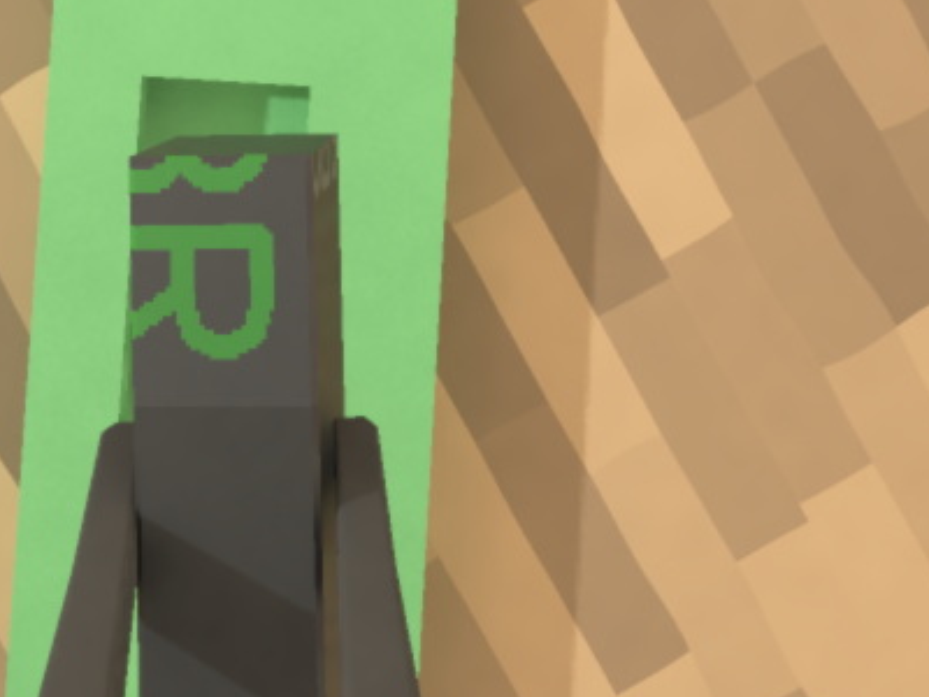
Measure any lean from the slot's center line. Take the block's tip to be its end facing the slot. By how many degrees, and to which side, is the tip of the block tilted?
5° to the right

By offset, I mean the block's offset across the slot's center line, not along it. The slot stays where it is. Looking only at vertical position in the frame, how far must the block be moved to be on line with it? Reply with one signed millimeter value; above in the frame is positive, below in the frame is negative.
+1.1 mm

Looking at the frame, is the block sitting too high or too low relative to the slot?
Too low

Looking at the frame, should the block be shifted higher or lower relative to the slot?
Higher

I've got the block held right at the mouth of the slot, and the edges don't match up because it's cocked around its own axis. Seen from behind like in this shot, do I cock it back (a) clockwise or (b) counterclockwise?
a

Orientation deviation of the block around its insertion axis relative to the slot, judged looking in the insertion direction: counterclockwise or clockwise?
counterclockwise

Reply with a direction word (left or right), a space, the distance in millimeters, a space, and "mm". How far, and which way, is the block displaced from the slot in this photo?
right 6.6 mm
